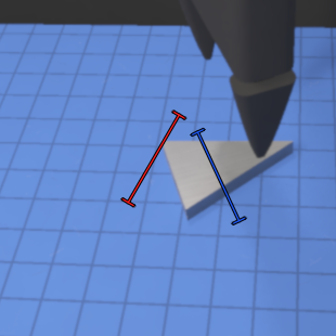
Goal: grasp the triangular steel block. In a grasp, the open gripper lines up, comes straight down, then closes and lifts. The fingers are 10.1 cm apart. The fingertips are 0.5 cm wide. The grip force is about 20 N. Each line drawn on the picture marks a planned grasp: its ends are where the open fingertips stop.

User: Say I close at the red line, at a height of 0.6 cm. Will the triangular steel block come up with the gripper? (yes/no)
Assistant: no
